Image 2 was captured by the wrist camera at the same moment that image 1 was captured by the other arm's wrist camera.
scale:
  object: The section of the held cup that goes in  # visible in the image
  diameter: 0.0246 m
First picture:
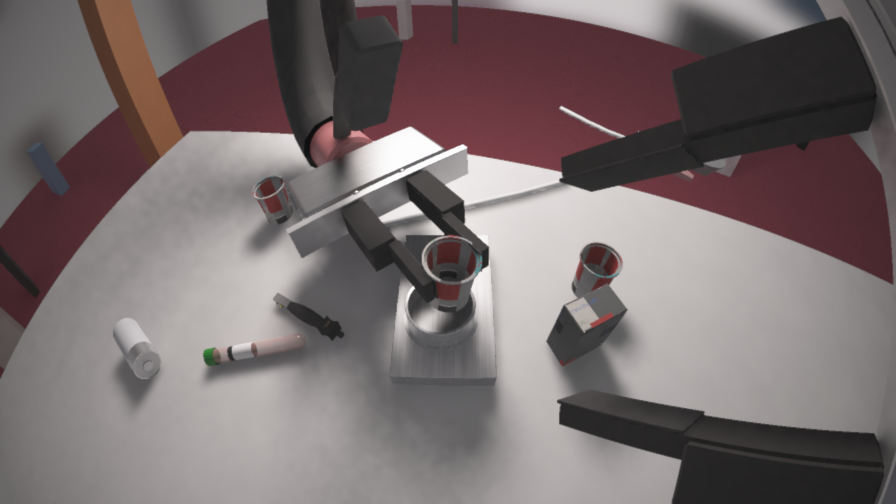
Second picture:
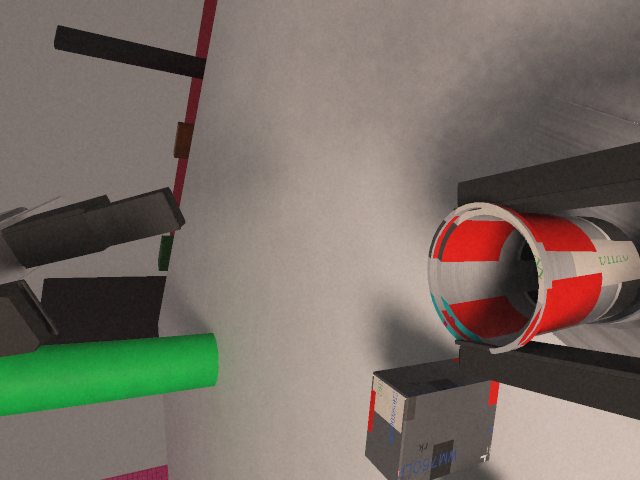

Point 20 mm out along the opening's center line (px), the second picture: (523, 238)
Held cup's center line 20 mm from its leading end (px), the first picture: (450, 274)
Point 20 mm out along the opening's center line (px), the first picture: (439, 283)
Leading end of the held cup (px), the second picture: (583, 268)
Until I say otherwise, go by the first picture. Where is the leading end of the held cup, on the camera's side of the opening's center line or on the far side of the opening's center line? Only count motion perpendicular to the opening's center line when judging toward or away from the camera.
Far side
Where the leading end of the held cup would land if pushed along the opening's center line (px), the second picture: (586, 267)
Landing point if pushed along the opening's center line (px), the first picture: (447, 295)
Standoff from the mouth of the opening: 1.2 mm
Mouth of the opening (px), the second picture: (575, 240)
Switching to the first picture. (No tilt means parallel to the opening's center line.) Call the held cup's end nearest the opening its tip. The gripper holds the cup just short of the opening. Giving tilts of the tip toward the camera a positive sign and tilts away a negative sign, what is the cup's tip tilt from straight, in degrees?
-2.2°
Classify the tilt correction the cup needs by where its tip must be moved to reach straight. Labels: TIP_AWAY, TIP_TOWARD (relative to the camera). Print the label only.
TIP_TOWARD
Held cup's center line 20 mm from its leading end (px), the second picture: (524, 273)
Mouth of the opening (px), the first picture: (440, 303)
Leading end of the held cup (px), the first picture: (447, 294)
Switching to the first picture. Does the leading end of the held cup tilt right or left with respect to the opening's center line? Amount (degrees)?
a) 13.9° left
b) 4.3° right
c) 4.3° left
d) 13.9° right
c
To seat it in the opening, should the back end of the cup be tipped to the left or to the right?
left
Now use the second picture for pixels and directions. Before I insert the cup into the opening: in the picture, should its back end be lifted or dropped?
Lifted
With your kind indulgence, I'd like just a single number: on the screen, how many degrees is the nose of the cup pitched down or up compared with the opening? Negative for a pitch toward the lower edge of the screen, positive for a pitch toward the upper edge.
+2.6°
